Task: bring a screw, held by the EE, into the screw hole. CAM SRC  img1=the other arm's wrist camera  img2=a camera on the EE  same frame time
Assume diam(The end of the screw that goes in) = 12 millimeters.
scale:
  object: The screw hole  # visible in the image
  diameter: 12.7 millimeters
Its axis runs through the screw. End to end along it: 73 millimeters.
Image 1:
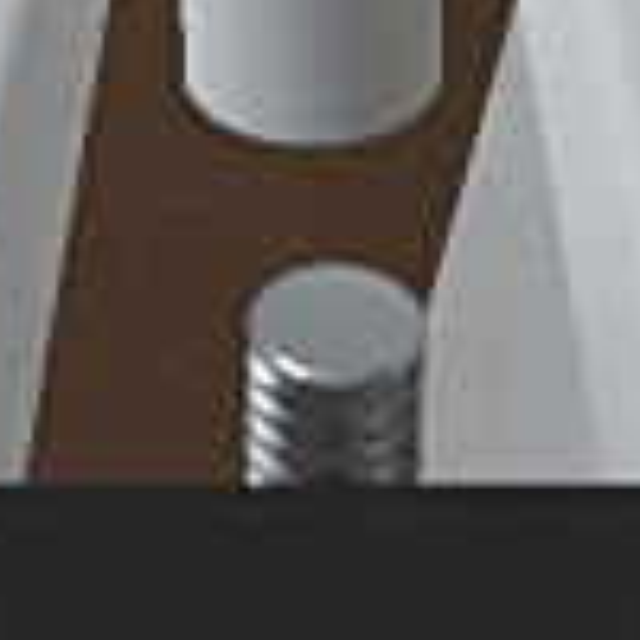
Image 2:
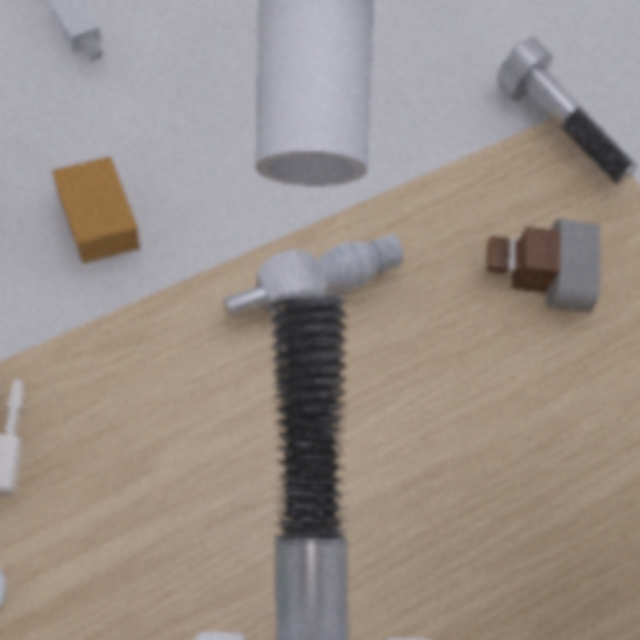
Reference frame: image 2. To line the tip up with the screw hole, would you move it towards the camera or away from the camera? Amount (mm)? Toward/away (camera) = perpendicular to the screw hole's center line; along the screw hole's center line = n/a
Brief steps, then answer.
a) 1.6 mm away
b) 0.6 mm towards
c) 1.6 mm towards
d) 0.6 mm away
Image 2: tip at (308, 298), screw hole at (311, 169)
Image 1: tip at (338, 318), screw hole at (313, 65)
Let g be the gap along the axis, d the offset away from image 2's camera, and s the offset to the right in image 2
s ≈ 0.1 mm
In image 2 it looks 17.6 mm out along the axis: 0.96 g + 0.29 d = 17.6
In image 1 it looks 1.6 mm across the axis (right is positive): 1.0 d + 0.08 s = 1.6
Solving: g = 17.9 mm, d = 1.6 mm
Answer: c
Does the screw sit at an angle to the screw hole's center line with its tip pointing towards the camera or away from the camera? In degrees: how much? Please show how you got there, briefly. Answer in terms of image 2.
If it were straight, the screw would be seen about 81° from end-on
It's seen about 79° from end-on
Its tail end leans 81 - 79 = 2° towards the camera, so its tip points away from the camera
Answer: 2 degrees away
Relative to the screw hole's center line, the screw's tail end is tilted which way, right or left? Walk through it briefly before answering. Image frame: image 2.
Tip at (308, 298)
50 mm back along its center line: (311, 625)
If it were straight, that would be at (299, 623)
The difference has a component of 12.1 px right
At about 6.31 px/mm, that's 12.1 / 6.31 = 1.9 mm
Its tail end leans asin(1.9 / 50) = 2° that way, so its tip points left
Answer: Right
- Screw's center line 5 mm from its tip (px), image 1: (335, 389)
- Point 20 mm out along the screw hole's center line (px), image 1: (313, 347)
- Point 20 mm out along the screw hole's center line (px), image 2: (307, 311)
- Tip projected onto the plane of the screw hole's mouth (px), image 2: (312, 173)
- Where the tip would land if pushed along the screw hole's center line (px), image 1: (339, 65)
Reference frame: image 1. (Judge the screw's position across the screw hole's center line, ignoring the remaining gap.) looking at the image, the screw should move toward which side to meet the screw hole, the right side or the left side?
the left side
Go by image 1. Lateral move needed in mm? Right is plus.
-1.6 mm
